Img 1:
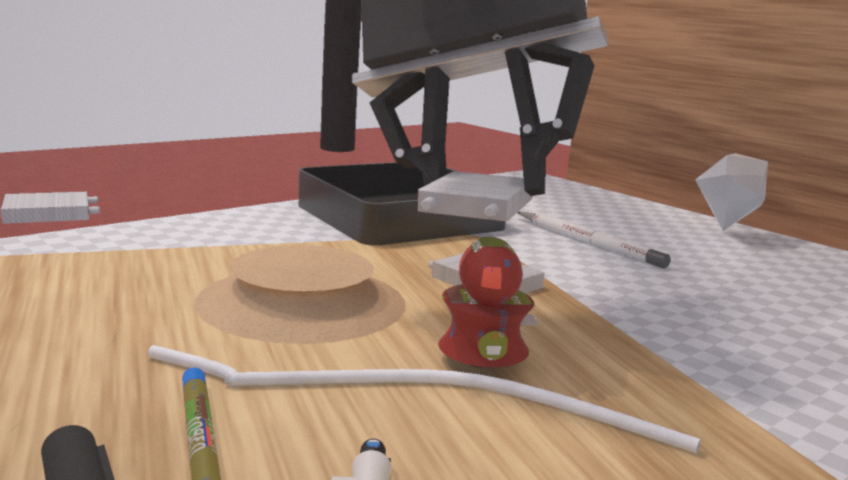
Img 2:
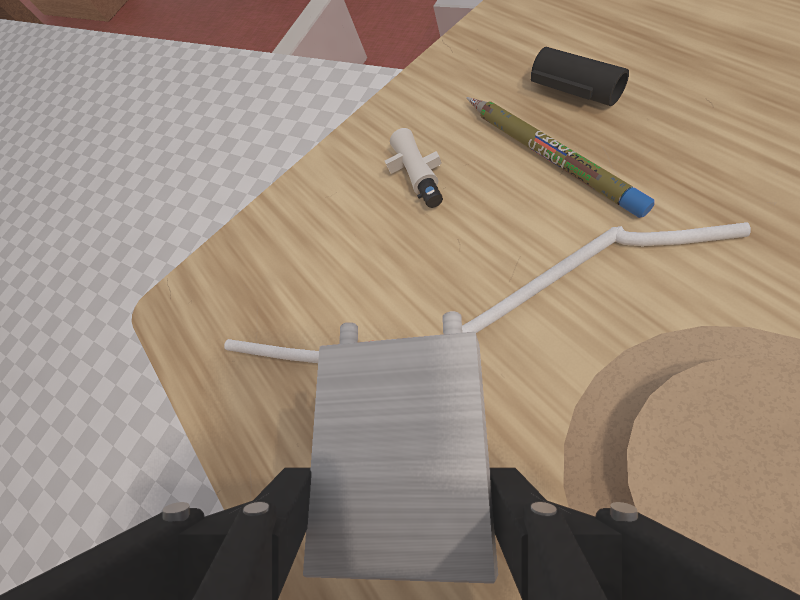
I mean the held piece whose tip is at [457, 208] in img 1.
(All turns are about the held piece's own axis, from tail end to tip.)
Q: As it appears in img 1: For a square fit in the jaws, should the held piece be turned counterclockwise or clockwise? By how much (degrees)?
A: 15 deg counterclockwise
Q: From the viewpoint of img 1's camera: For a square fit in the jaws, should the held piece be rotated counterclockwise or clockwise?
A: Counterclockwise
